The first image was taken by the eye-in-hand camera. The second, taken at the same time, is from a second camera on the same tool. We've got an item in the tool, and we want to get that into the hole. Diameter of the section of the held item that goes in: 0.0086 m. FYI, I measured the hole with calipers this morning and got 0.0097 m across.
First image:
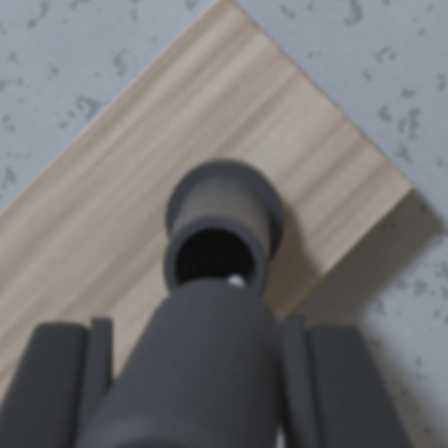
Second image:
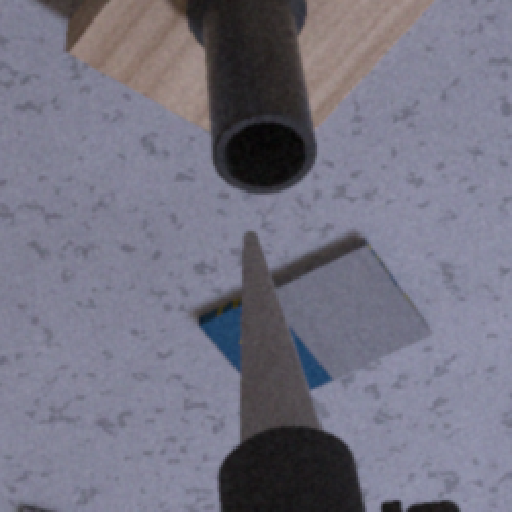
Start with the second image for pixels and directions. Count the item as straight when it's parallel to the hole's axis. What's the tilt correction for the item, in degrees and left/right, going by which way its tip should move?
2° right

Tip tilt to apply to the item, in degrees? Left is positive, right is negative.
-2°

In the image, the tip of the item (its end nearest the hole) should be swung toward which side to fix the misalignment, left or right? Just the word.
right

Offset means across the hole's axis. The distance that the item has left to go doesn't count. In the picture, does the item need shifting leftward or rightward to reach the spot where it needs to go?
It needs shifting rightward.

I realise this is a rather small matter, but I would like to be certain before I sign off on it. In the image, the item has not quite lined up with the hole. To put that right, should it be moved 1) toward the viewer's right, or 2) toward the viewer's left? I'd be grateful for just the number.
1

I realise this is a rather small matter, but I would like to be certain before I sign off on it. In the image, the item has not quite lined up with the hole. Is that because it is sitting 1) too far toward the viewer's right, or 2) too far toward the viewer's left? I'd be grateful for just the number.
2

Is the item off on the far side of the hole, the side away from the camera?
Yes
